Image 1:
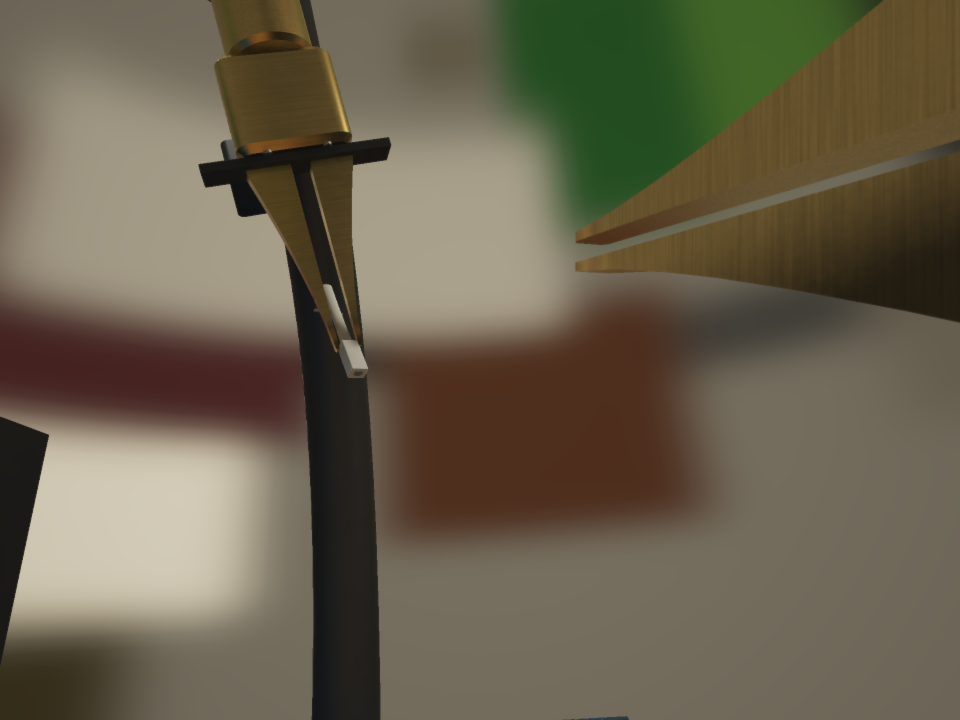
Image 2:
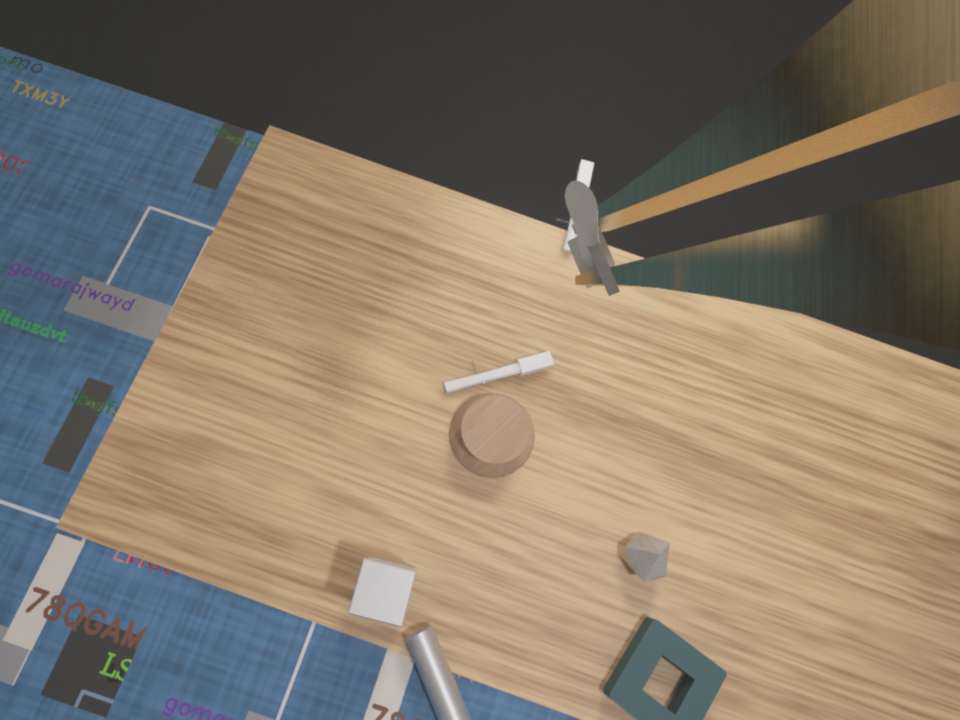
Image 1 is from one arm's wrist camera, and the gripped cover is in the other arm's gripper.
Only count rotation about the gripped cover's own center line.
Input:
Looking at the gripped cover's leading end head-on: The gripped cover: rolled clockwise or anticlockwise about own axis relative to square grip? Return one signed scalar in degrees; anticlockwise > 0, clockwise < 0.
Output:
-22.9

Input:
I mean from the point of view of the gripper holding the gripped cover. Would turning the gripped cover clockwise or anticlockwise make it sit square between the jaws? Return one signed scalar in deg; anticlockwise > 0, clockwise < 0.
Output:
-22.9
